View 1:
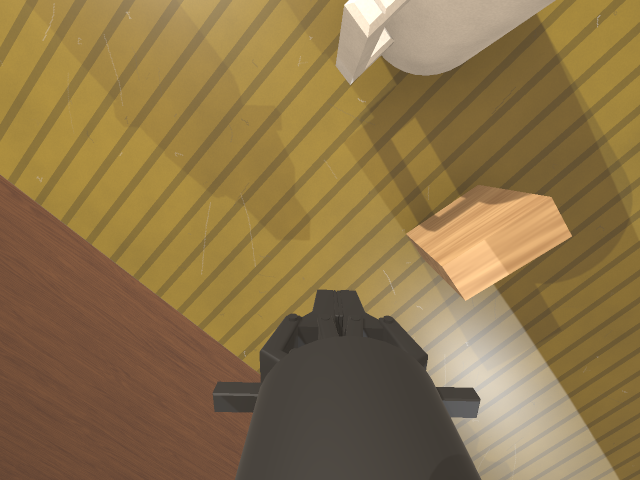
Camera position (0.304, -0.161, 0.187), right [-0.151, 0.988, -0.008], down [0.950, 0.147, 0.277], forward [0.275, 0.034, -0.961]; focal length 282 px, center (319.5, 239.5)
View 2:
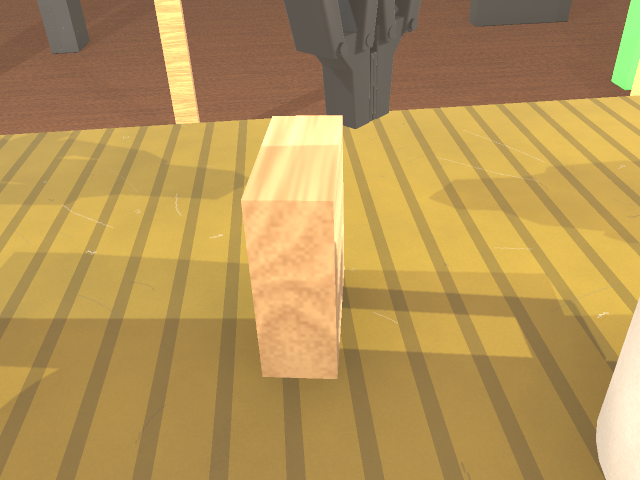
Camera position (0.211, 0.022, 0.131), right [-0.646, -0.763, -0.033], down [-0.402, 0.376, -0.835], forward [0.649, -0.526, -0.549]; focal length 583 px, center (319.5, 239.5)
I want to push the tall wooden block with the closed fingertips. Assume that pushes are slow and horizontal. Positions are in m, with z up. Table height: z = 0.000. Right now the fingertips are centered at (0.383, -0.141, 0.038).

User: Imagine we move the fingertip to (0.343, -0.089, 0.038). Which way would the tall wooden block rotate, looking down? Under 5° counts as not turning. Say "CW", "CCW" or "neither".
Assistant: neither

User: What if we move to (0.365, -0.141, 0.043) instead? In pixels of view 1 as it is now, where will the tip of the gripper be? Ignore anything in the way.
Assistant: (342, 277)

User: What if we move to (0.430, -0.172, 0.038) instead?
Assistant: (275, 362)

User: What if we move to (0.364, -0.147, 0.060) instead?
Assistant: (331, 289)

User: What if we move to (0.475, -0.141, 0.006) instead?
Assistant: (314, 387)
